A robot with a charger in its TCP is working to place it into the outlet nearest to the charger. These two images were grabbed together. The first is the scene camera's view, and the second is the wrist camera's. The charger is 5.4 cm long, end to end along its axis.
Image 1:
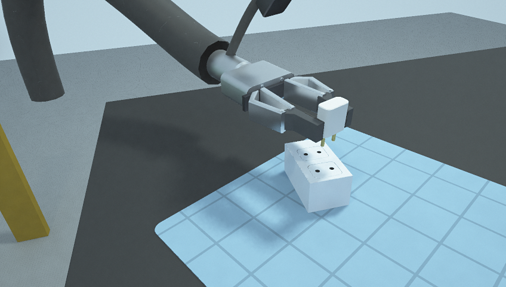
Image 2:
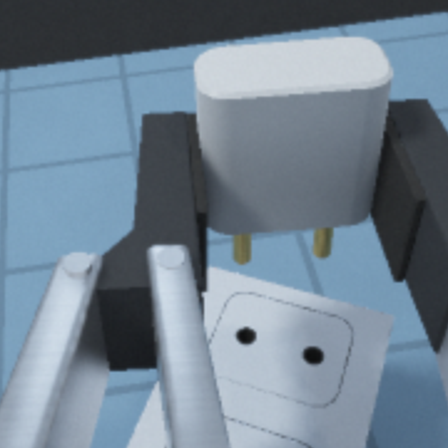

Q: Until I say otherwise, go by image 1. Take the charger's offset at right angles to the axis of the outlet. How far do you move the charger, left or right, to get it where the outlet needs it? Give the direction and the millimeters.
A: 1.1 mm left
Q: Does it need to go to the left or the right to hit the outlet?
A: left
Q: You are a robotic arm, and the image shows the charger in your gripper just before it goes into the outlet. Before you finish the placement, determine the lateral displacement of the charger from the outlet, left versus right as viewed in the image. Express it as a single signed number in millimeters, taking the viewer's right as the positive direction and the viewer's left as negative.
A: +1.1 mm
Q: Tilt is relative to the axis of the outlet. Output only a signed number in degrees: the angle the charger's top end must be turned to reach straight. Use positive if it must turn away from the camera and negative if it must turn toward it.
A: 2
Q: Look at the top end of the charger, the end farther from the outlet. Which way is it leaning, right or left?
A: Right
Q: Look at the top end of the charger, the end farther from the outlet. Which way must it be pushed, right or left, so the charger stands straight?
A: Left
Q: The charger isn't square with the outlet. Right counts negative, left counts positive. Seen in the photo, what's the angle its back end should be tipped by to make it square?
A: 3°
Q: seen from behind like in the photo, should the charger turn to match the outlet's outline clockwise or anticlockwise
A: clockwise
